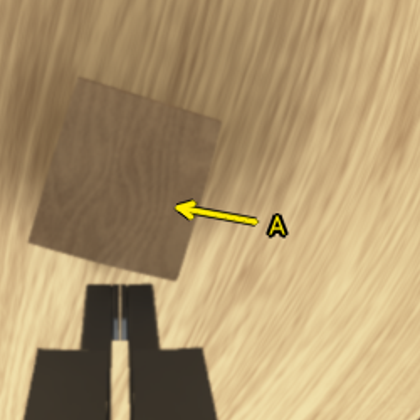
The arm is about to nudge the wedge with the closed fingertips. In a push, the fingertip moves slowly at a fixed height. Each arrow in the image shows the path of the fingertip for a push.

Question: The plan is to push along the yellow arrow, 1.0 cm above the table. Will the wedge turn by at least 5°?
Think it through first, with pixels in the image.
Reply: The push goes from [254, 221] to [178, 207].
In the image, it goes mostly left.
The center of mass is at [121, 193].
The push's line passes through the center of mass.
Pushing left, through the center of mass, slides it with almost no turn.
Answer: No
